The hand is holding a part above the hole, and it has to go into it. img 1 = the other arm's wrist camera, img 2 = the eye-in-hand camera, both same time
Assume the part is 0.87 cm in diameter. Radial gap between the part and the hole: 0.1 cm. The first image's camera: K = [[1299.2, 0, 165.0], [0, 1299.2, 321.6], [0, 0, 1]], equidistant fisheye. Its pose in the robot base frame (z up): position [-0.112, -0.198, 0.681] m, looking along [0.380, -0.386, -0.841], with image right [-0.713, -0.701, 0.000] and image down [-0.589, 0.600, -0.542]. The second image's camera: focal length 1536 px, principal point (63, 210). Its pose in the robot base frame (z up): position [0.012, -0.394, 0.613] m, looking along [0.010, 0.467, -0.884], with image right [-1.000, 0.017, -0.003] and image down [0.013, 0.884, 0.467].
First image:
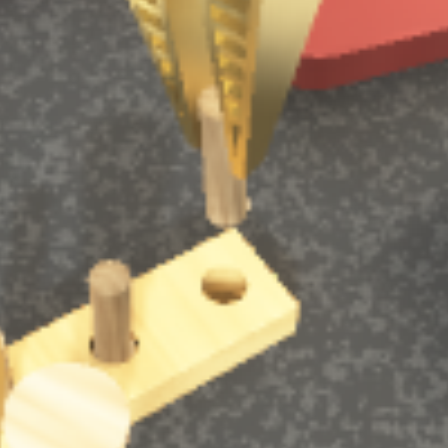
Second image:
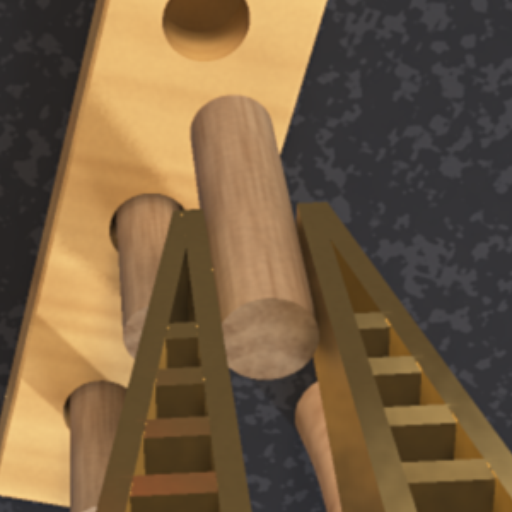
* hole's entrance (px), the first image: (224, 284)
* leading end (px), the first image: (226, 209)
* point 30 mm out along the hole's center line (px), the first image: (229, 203)
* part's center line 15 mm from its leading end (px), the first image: (225, 167)
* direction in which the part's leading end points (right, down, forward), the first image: [0.06, 0.49, 0.87]
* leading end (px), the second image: (231, 131)
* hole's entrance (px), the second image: (206, 20)
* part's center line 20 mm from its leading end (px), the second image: (249, 236)
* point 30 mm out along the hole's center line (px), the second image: (228, 123)
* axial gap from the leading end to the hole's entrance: 29.5 mm
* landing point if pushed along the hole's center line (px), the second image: (208, 29)
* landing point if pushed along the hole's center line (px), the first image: (221, 288)
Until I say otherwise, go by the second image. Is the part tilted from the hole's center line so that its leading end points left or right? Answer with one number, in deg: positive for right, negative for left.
1
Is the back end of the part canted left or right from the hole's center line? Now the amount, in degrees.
1° left
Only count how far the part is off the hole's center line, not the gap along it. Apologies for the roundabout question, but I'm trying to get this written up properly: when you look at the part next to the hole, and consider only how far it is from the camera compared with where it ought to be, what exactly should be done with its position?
Move it closer to the camera
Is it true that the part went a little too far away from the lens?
Yes
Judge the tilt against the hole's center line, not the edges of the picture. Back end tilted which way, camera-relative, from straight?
Away from the camera.
